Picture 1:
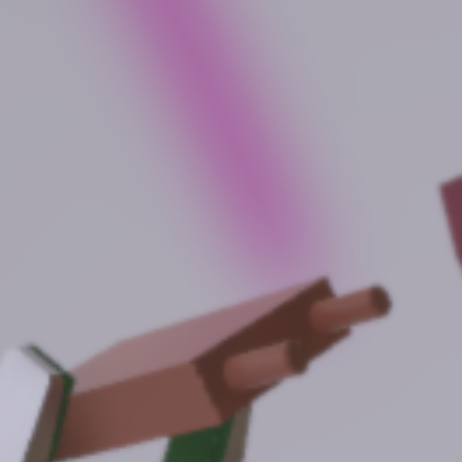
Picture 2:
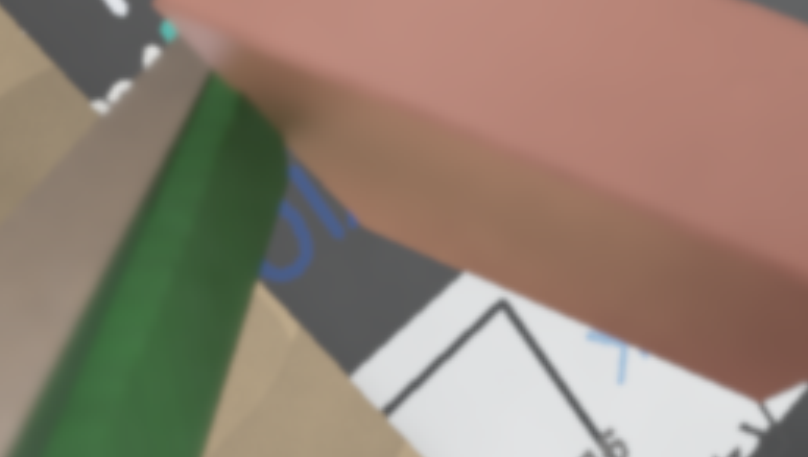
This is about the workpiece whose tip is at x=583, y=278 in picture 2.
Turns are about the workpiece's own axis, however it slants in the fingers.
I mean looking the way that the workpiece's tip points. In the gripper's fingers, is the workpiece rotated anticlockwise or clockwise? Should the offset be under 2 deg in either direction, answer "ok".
Clockwise
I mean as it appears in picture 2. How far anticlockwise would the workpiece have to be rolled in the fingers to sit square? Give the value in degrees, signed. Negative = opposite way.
23
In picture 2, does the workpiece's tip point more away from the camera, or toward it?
Away
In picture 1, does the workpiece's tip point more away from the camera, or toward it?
Toward
